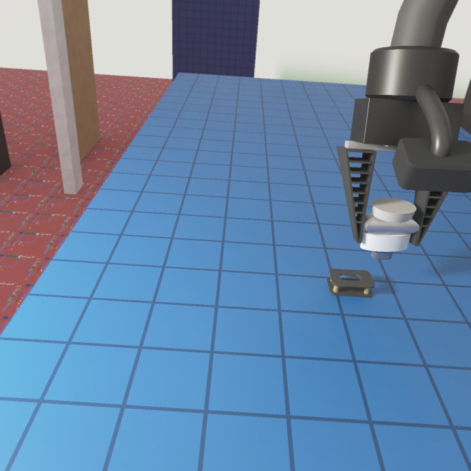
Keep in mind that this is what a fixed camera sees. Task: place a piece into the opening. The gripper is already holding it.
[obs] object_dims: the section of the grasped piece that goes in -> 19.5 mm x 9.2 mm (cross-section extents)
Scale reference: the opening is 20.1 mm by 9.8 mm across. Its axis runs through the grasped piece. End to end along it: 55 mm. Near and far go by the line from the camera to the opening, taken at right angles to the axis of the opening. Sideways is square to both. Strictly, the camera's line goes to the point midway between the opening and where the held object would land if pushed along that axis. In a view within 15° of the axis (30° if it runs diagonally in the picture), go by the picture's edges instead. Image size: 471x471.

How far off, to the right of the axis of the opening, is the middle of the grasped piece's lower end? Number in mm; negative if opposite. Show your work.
Lower end at [381, 257], opening at [350, 277]
Gap along the axis ≈ 19.0 mm
Pushed straight in, it lands at [377, 273]
Its miss has a component of 25.3 px right
Scale that way ≈ 1.07 px/mm
Offset = 25.3 / 1.07 = 23.6 mm
So: 23.6
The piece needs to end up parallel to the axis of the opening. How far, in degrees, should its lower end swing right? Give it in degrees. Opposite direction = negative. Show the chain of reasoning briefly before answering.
Lower end at [381, 257]
50 mm back along its center line: [392, 210]
If it were straight, that would be at [393, 210]
The difference has a component of 0.8 px left
At about 1.16 px/mm, that's 0.8 / 1.16 = 0.7 mm
Its tail end leans asin(0.7 / 50) = 1° that way, so its lower end points right
So: -1
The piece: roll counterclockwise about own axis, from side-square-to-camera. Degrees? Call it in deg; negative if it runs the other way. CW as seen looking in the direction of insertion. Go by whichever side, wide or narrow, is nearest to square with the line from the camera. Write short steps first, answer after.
Across its lower end, its midline runs from [372, 257] to [390, 257]
Square to the camera, that would run from [371, 254] to [391, 259]
So it's rolled about 27° counterclockwise
So: 27
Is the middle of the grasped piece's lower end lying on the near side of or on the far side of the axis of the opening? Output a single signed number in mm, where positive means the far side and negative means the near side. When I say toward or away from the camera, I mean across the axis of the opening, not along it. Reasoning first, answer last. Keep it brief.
Lower end at [381, 257], opening at [350, 277]
Gap along the axis ≈ 19.0 mm
Pushed straight in, it lands at [377, 273]
Its miss has a component of 10.1 px to the far side
Scale that way ≈ 0.55 px/mm
Offset = 10.1 / 0.55 = 18.4 mm
So: 18.4
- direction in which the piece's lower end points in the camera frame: [-0.06, 0.87, 0.48]
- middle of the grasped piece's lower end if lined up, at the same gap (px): [353, 260]
